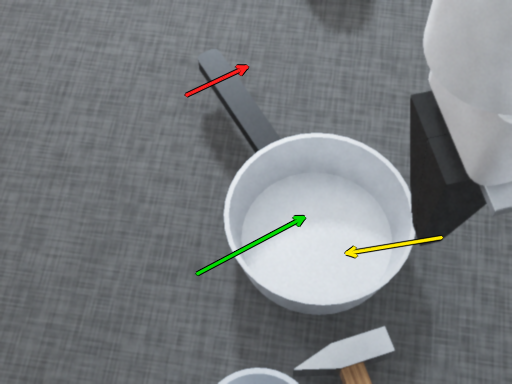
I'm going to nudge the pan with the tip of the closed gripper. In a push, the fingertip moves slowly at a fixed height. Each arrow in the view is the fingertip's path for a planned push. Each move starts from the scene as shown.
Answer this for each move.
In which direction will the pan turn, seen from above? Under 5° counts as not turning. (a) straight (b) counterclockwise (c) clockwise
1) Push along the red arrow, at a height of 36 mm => c
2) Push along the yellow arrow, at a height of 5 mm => c
